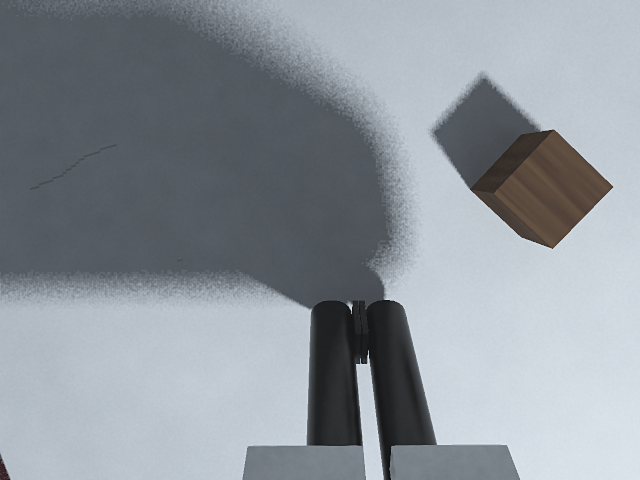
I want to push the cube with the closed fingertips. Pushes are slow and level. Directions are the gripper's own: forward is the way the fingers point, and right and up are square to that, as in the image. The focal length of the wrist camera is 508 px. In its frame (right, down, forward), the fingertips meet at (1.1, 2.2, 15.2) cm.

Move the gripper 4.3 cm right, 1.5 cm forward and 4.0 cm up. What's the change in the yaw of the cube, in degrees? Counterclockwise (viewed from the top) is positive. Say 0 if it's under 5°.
-23

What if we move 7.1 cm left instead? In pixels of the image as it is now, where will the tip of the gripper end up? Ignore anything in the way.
(120, 316)

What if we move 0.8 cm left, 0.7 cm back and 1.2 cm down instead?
(332, 361)
